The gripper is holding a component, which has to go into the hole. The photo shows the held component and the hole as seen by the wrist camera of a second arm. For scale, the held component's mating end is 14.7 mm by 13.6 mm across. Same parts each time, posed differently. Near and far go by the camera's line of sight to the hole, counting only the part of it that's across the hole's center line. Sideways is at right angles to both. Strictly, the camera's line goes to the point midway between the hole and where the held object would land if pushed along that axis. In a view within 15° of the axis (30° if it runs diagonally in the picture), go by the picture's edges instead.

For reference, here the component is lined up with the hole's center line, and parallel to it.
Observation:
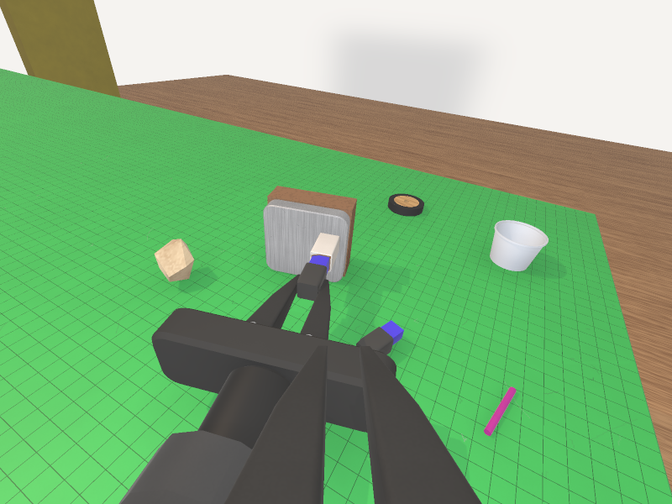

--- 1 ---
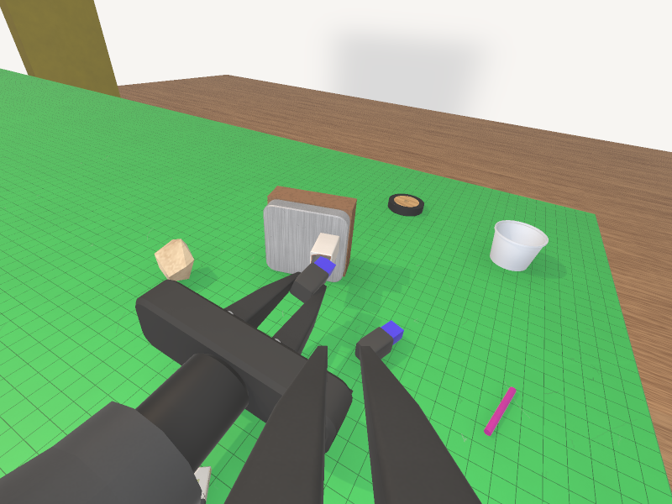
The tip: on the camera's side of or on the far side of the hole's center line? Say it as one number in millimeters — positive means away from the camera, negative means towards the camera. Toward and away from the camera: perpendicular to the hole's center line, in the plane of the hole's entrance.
-3.4
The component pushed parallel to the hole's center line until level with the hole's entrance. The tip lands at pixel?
[327, 261]

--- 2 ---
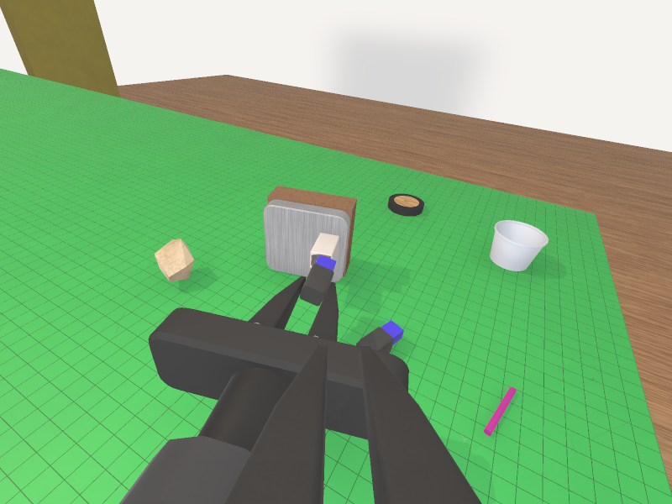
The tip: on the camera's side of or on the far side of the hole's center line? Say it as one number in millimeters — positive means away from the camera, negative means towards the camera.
-7.0
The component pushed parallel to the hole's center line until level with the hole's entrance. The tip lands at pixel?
[327, 257]

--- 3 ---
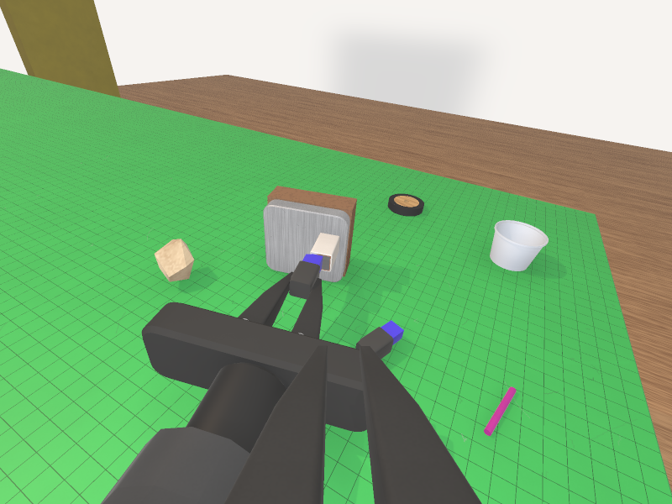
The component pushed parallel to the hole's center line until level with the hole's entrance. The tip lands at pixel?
[313, 260]

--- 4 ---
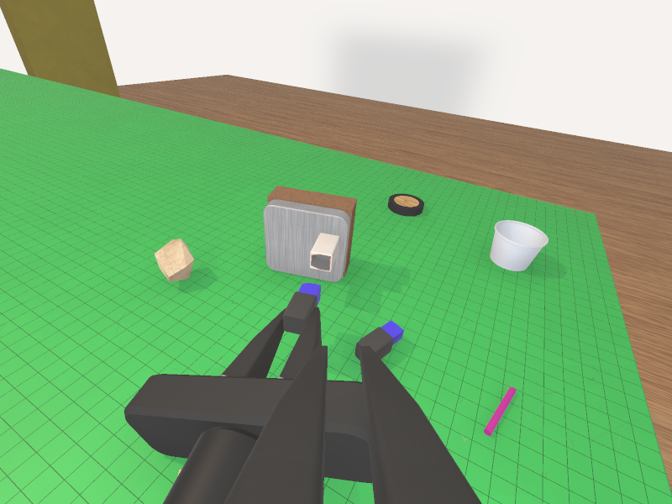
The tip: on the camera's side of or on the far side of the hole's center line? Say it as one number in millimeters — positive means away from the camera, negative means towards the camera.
4.8
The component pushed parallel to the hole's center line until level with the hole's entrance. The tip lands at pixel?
[321, 267]

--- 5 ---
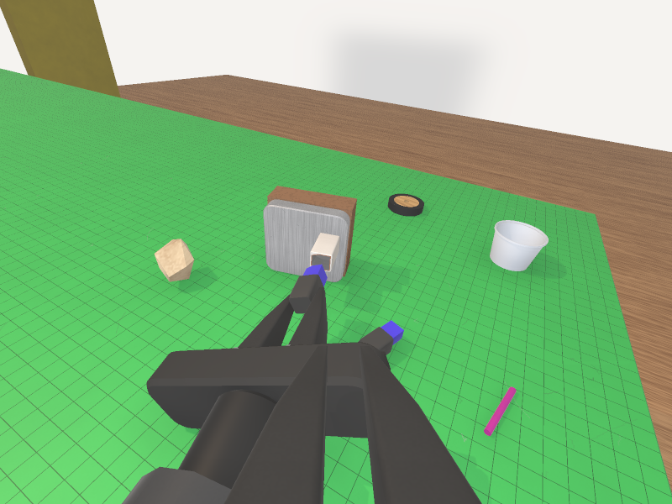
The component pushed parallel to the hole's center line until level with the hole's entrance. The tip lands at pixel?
[320, 262]

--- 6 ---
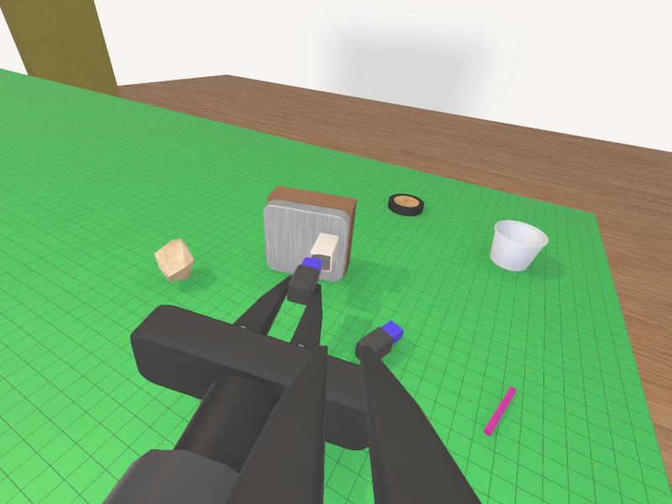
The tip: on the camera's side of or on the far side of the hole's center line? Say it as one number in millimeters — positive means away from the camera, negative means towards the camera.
-2.2
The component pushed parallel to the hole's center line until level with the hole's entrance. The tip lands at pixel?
[316, 257]
